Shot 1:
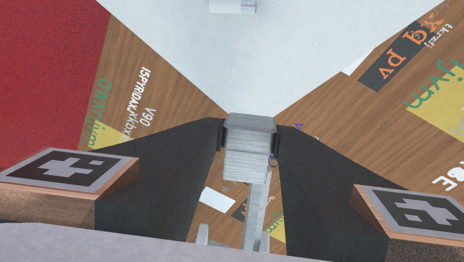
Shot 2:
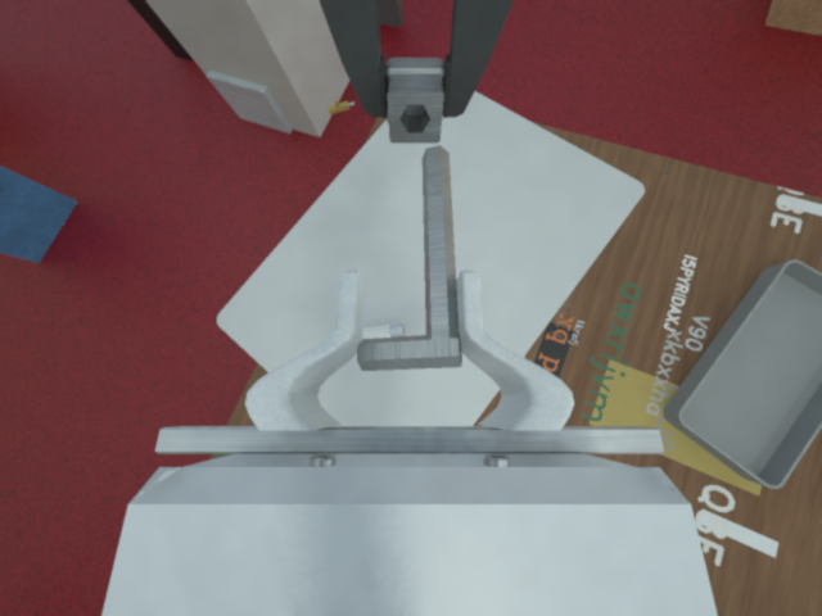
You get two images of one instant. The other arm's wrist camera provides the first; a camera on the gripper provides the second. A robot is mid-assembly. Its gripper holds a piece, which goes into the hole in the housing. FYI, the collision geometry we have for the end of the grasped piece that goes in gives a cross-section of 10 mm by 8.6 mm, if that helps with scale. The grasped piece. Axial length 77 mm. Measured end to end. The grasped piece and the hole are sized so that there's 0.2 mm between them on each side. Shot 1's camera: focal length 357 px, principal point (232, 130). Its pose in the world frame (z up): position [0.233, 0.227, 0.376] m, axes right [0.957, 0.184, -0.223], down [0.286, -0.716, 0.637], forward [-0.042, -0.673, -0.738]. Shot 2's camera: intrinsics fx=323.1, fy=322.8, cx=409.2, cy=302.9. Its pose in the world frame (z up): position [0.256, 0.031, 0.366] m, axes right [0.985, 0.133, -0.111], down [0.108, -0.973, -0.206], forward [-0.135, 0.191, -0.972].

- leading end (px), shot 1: (261, 167)
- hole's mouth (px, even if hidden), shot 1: (244, 173)
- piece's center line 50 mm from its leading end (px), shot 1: (251, 237)
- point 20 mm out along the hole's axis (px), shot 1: (239, 213)
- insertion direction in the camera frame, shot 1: [0.09, -0.94, -0.32]
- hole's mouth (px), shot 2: (415, 119)
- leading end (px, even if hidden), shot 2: (435, 154)
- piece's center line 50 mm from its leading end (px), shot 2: (440, 281)
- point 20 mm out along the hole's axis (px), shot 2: (415, 152)
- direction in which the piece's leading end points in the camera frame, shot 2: [-0.01, -0.95, 0.32]
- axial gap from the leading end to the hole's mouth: 1.3 mm
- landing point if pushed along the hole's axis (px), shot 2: (435, 152)
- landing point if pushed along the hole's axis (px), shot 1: (262, 164)
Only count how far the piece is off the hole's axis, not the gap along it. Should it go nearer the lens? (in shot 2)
Yes
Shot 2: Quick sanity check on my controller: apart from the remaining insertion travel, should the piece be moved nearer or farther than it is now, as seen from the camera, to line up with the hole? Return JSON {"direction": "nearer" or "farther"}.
{"direction": "nearer"}
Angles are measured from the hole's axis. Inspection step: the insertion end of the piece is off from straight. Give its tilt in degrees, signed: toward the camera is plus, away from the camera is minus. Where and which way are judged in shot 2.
15.8°
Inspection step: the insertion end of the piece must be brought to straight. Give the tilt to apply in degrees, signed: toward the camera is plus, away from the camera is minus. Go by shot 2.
-15.8°
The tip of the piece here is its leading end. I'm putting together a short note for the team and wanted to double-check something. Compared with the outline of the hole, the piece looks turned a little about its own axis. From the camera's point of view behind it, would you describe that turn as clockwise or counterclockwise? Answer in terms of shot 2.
Counterclockwise
